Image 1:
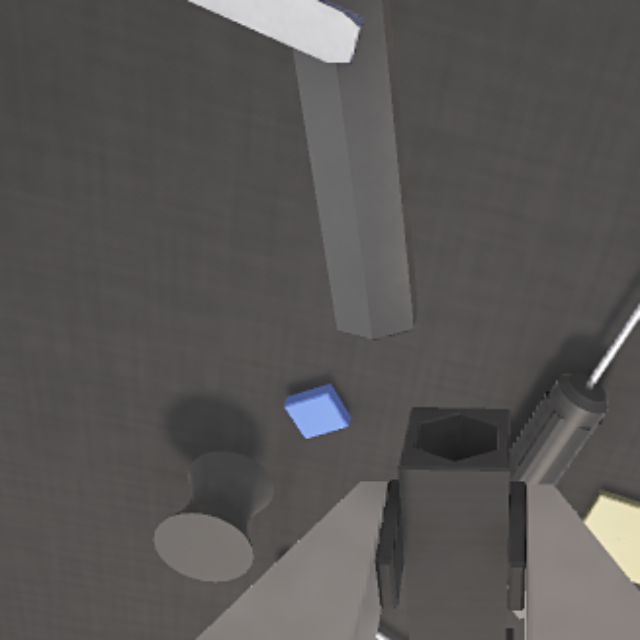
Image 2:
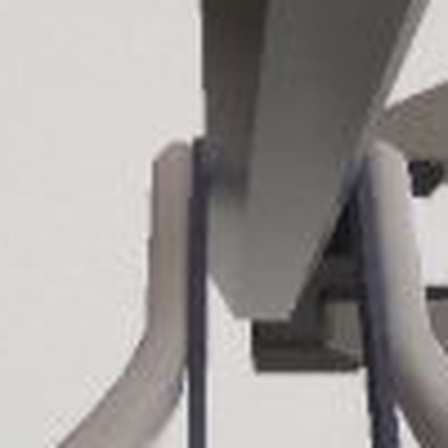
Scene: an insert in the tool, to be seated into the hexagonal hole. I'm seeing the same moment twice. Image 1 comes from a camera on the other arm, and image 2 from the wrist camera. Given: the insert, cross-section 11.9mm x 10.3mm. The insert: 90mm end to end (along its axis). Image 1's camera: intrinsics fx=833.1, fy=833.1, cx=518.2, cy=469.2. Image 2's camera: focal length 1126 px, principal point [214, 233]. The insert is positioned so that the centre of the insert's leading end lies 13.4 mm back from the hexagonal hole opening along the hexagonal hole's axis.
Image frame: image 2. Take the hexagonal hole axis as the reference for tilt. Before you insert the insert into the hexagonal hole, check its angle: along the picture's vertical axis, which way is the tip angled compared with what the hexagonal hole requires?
Up

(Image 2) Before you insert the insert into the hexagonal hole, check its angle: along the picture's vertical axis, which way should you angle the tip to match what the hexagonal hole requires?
Down

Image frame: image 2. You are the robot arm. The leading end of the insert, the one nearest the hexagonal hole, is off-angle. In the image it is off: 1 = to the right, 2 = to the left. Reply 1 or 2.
2

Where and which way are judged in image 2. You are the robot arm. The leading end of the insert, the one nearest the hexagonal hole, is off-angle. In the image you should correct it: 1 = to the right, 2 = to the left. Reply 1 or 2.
1

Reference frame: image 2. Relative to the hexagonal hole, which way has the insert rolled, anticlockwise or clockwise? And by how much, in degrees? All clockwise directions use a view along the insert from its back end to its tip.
0°

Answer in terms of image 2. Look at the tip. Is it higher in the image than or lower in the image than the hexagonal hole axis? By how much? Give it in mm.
Lower, 11 mm

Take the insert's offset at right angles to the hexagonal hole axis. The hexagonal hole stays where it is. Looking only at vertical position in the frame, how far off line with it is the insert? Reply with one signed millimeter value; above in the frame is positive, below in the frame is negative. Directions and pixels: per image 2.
-11 mm

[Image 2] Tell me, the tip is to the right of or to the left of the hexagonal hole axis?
Left
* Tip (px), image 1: [378, 322]
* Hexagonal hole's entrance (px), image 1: [457, 435]
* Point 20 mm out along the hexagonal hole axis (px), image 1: [455, 299]
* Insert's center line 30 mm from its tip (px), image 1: [349, 86]
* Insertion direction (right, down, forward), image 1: [-0.02, 0.83, 0.55]
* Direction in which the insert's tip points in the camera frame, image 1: [0.01, 0.80, 0.59]
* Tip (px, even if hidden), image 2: [261, 274]
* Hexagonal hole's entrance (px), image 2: [319, 214]
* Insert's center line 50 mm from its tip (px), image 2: [290, 127]
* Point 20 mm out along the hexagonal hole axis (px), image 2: [325, 161]
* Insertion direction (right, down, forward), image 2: [0.05, 0.27, 0.96]
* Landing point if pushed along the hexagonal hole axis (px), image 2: [262, 300]
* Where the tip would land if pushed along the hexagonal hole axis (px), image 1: [385, 408]
